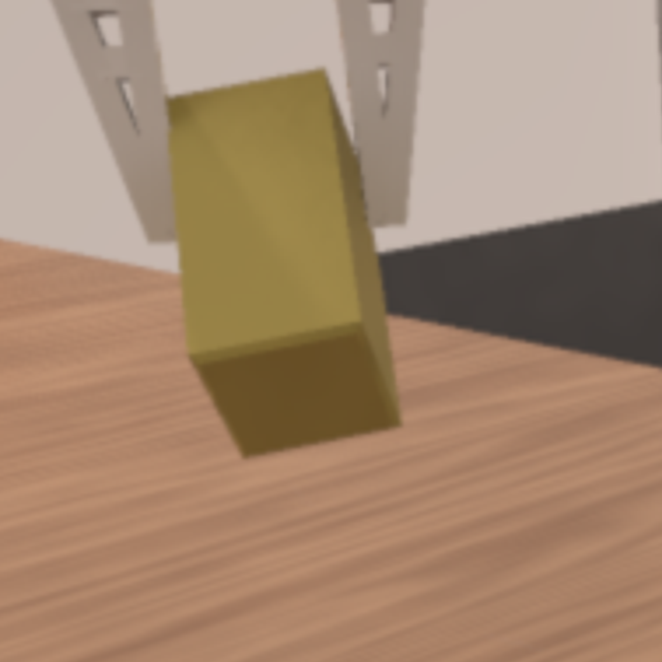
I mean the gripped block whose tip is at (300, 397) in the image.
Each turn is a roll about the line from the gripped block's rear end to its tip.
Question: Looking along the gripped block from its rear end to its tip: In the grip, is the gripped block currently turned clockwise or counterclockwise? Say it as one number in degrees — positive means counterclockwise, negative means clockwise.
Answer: -10
